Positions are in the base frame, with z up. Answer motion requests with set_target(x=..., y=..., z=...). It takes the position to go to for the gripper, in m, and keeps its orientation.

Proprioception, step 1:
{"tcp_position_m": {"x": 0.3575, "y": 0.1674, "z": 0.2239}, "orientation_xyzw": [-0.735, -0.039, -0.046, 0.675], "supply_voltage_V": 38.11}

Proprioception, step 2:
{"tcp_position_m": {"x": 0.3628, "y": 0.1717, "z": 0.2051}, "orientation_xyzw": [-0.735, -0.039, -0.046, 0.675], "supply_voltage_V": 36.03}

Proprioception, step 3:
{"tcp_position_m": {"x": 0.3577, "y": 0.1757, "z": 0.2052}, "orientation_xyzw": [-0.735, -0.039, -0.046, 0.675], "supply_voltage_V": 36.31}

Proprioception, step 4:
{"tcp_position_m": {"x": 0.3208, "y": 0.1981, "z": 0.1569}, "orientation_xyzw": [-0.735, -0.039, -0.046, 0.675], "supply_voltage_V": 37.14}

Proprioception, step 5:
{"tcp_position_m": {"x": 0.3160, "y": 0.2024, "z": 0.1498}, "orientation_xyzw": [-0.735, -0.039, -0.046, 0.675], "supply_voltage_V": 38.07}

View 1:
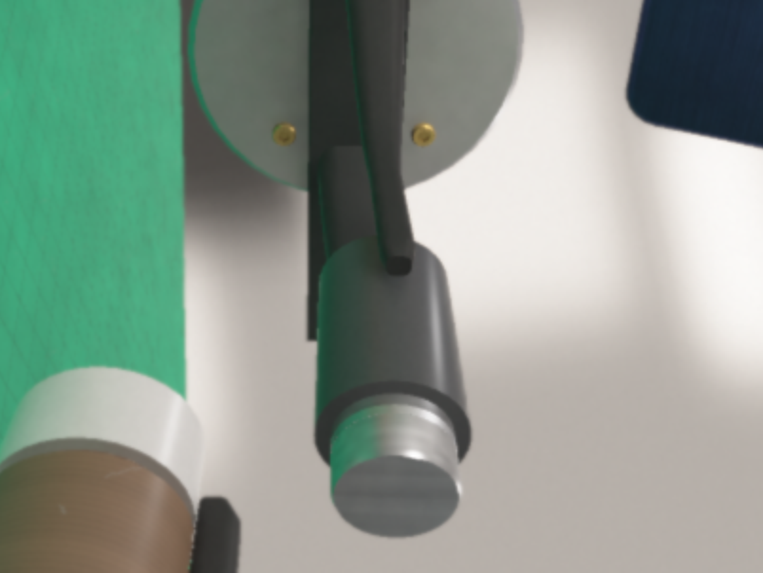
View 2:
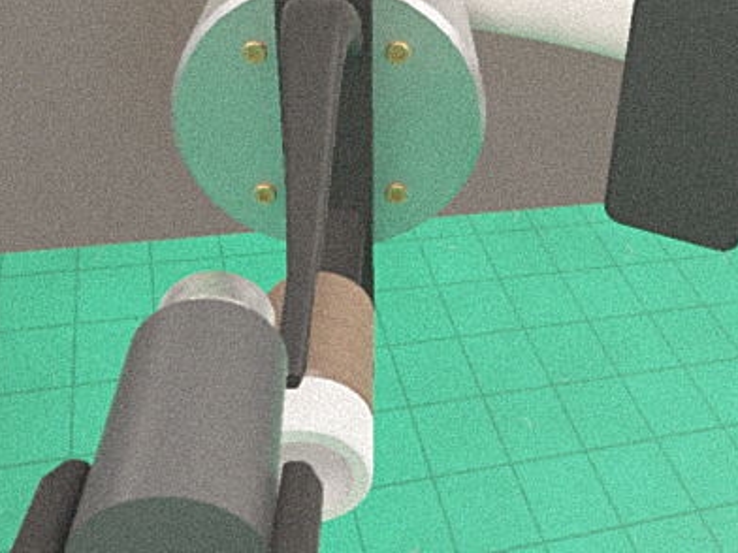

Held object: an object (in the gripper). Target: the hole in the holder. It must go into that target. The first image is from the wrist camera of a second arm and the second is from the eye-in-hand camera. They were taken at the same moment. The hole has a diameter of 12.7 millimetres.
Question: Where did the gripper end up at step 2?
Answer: {"x": 0.3628, "y": 0.1717, "z": 0.2051}
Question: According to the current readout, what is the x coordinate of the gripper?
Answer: 0.3160 m
